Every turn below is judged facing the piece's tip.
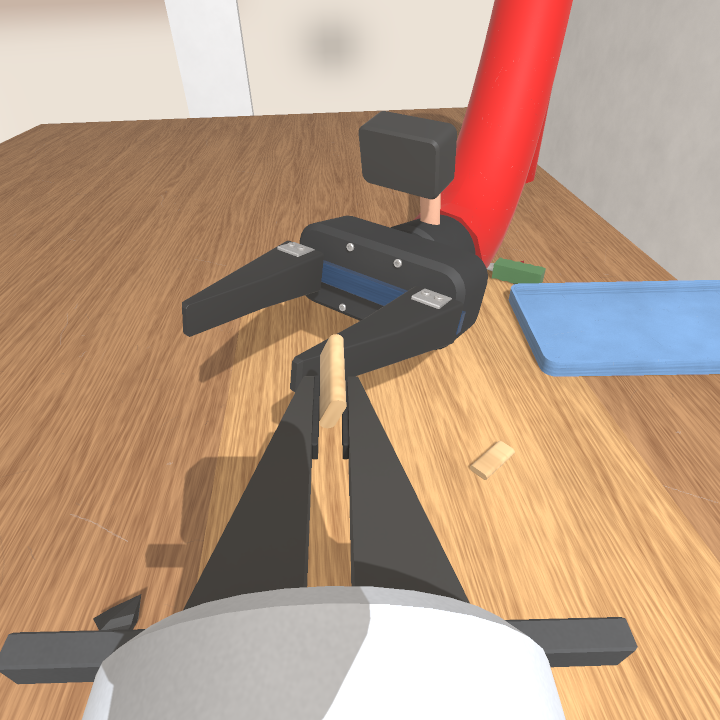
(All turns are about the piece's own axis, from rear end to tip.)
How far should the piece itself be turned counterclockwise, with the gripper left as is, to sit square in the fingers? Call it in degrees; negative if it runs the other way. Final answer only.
-22
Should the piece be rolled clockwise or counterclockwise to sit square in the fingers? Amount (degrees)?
clockwise, 22°
